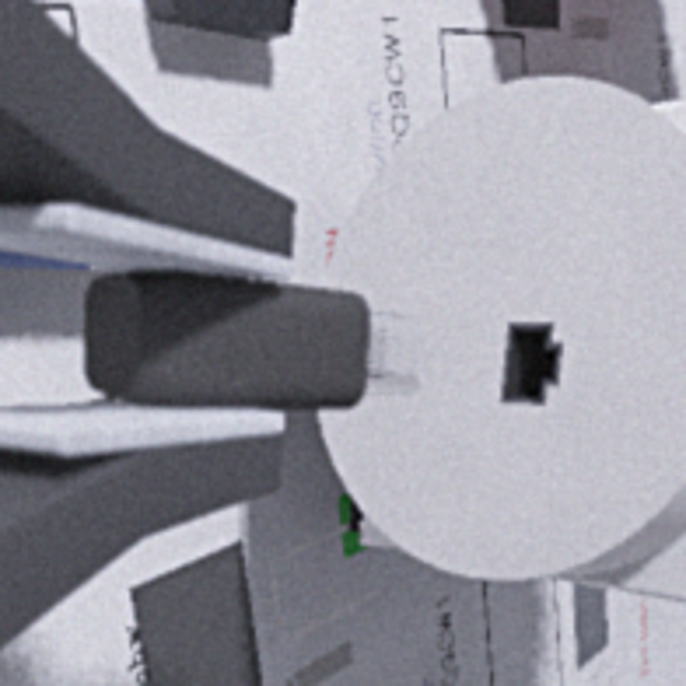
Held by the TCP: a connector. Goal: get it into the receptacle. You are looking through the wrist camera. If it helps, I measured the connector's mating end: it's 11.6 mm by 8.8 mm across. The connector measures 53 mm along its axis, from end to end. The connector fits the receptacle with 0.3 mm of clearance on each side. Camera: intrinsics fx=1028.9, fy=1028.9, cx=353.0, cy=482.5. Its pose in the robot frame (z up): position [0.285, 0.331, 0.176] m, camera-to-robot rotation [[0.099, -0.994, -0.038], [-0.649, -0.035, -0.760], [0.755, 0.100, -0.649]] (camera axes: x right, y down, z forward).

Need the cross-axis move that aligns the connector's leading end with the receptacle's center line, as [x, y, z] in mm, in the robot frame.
[3.0, 0.0, 0.6]

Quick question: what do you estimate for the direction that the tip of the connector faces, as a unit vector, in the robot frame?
[0.09, -1.00, 0.02]

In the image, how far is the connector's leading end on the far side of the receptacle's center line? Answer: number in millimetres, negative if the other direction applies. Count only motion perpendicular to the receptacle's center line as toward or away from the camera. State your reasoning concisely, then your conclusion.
Tip at (403, 355), receptacle at (526, 363)
Gap along the axis ≈ 34.2 mm
Pushed straight in, it lands at (522, 380)
Its miss has a component of 0.5 px farther from the camera
Scale that way ≈ 4.85 px/mm
Offset = 0.5 / 4.85 = 0.1 mm
So: 0.1

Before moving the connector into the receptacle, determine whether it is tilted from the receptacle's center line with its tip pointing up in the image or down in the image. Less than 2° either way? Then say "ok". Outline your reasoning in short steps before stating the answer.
Tip at (403, 355)
50 mm back along its center line: (130, 336)
If it were straight, that would be at (136, 298)
The difference has a component of 39.3 px down in the image
At about 8.75 px/mm, that's 39.3 / 8.75 = 4.5 mm
Its back end leans asin(4.5 / 50) = 5° that way, so its tip points up in the image
So: Up
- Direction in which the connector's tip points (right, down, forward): [0.67, -0.05, 0.74]
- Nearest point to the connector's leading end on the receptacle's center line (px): (408, 335)
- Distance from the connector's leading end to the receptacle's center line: 3.1 mm
